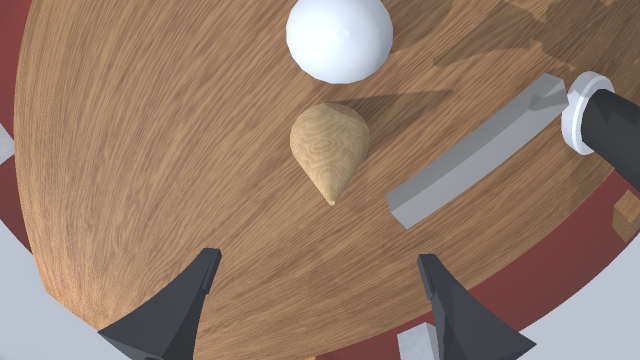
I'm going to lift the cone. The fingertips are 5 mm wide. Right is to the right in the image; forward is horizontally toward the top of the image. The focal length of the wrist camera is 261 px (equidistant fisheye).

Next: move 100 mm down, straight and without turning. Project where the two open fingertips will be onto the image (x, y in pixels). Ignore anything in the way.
[263, 152] and [381, 155]

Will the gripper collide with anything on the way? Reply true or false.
true

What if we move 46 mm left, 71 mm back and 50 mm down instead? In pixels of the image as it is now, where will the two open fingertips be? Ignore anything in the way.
[208, 260] and [319, 268]

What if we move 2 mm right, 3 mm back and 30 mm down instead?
[242, 214] and [406, 218]

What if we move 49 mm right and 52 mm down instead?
[328, 189] and [464, 191]

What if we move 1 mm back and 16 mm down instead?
[230, 230] and [409, 235]

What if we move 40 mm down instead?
[242, 199] and [399, 203]

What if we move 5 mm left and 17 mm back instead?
[220, 273] and [398, 279]

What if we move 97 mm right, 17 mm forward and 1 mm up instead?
[444, 228] and [569, 219]

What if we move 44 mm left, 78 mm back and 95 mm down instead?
[227, 229] and [322, 234]
